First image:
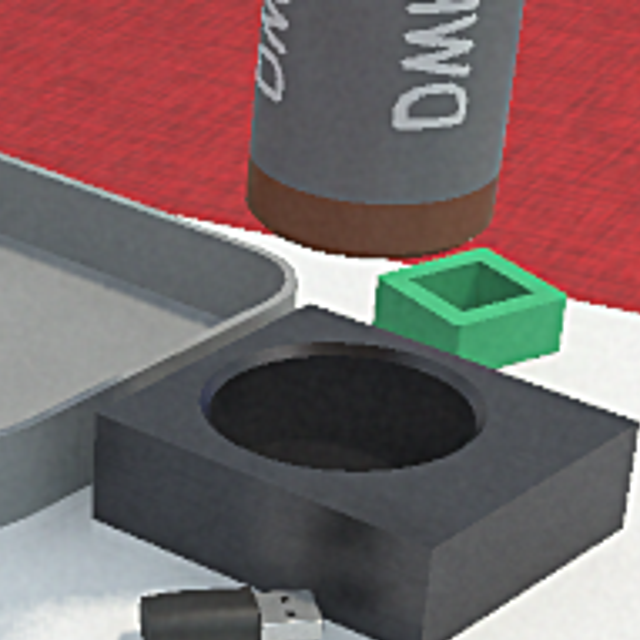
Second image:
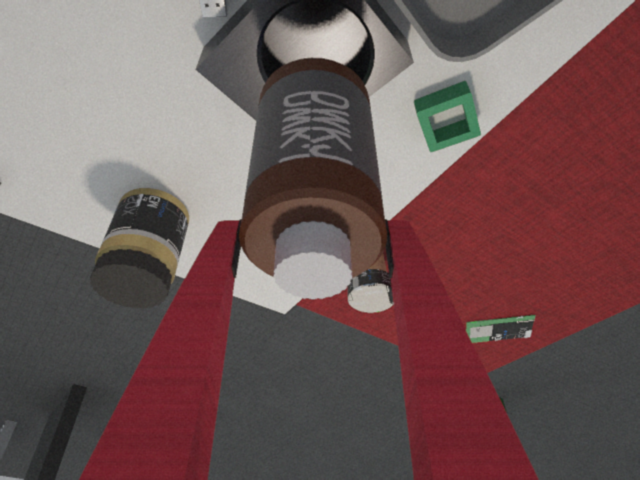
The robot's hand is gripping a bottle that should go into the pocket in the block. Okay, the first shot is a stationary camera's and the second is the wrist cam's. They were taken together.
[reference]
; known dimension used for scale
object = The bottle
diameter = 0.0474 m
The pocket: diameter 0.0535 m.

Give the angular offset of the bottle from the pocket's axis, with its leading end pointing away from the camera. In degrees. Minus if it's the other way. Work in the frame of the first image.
0
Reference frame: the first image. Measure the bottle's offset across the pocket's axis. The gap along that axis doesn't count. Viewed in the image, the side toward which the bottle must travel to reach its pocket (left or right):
Left
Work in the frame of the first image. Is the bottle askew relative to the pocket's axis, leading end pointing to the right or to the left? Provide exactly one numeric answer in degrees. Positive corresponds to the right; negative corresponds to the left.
-1
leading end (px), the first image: [367, 213]
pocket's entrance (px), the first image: [342, 404]
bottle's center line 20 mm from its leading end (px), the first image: [379, 112]
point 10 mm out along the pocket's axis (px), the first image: [347, 358]
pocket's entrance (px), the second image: [315, 59]
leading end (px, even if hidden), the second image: [314, 107]
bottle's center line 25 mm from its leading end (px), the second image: [314, 143]
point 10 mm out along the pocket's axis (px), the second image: [315, 69]
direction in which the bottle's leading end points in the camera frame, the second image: [0.00, -0.76, 0.65]
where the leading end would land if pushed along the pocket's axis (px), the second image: [315, 61]
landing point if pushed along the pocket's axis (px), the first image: [349, 404]
